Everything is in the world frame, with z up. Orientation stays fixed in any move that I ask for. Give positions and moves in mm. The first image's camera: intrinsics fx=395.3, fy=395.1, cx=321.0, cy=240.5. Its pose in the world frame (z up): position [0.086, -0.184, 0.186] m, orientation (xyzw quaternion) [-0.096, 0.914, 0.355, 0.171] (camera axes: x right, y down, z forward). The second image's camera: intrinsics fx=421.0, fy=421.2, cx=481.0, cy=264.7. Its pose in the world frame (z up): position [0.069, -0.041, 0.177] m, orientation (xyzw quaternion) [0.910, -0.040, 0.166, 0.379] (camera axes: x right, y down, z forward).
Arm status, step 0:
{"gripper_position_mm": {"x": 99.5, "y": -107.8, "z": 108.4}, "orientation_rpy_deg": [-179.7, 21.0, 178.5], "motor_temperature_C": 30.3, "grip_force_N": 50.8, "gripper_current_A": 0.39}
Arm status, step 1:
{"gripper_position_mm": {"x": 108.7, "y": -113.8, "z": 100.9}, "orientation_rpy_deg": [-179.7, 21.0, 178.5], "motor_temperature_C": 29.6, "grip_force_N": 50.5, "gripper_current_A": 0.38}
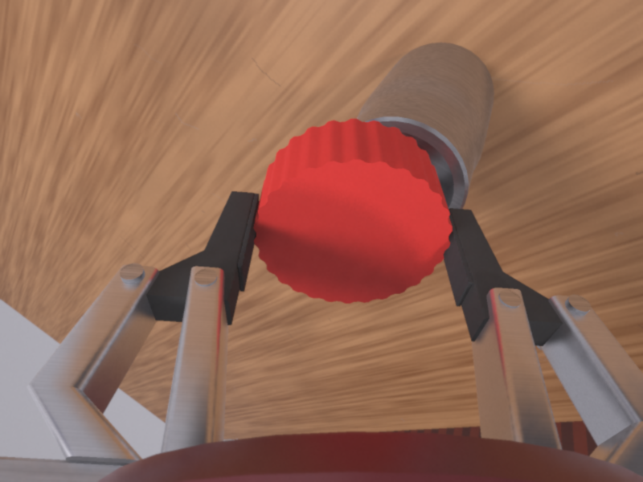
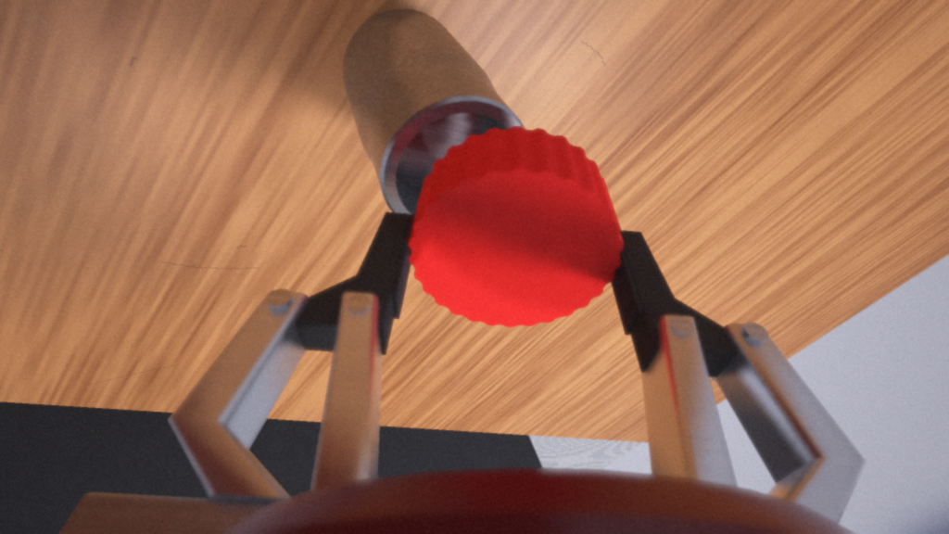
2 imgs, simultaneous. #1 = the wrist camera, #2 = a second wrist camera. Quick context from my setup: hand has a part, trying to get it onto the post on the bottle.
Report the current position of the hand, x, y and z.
{"x": 108.7, "y": -113.8, "z": 100.9}
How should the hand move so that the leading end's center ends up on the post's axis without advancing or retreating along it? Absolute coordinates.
{"x": 99.0, "y": -110.6, "z": 100.9}
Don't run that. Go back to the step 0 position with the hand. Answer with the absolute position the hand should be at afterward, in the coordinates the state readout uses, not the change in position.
{"x": 99.5, "y": -107.8, "z": 108.4}
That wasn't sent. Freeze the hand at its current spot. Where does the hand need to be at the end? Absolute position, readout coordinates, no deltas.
{"x": 108.7, "y": -113.8, "z": 100.9}
